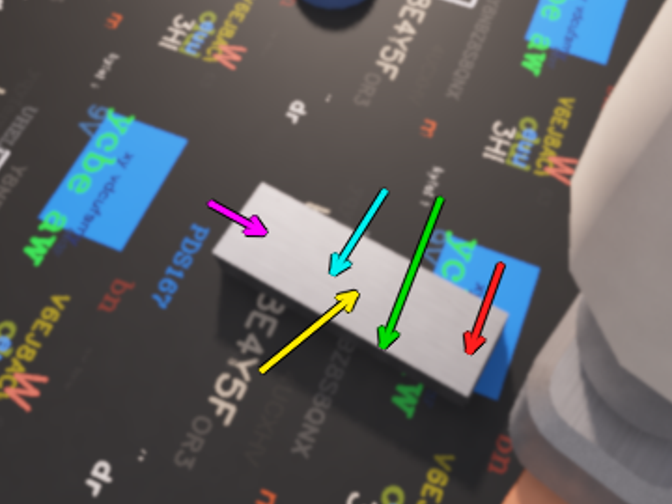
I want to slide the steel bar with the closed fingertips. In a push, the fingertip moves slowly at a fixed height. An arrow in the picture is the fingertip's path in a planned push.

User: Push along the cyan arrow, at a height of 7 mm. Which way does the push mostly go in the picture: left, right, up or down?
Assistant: down

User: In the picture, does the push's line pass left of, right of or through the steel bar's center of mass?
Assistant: Left of it

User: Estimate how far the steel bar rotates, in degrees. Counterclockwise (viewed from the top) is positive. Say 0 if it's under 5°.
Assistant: 23
